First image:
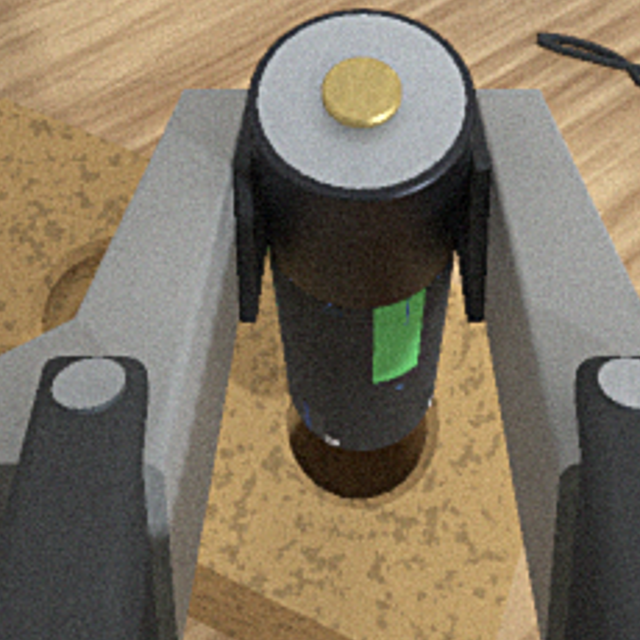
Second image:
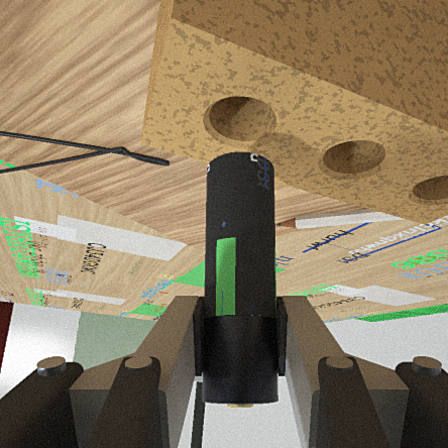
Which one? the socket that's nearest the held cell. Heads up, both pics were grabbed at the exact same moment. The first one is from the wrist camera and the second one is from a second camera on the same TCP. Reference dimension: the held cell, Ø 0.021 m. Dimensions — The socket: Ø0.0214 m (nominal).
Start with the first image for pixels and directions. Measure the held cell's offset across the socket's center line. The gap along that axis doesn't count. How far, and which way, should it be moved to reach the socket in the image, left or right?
0.8 mm right
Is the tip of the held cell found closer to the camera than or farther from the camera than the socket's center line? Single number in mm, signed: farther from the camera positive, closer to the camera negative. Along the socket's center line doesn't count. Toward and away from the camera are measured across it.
+1.7
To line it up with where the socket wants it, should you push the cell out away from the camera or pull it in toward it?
Pull in
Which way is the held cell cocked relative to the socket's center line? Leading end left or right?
right
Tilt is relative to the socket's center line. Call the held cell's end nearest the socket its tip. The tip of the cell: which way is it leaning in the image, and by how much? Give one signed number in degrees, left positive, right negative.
-4°
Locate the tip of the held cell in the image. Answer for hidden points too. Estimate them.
(361, 373)
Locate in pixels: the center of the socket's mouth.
(357, 419)
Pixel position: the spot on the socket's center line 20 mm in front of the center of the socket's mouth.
(367, 372)
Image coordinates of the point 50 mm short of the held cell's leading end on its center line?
(361, 202)
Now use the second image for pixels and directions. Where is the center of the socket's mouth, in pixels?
(242, 125)
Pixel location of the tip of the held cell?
(240, 170)
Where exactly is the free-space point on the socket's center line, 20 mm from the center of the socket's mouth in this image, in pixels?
(237, 183)
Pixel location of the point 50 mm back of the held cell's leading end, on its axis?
(240, 329)
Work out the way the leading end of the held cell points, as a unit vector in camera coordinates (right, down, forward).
[0.00, -0.98, 0.19]
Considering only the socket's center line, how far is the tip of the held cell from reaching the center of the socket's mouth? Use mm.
14.6 mm
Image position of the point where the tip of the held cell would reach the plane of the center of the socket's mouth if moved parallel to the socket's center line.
(243, 128)
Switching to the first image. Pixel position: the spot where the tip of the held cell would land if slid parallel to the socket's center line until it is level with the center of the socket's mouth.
(355, 407)
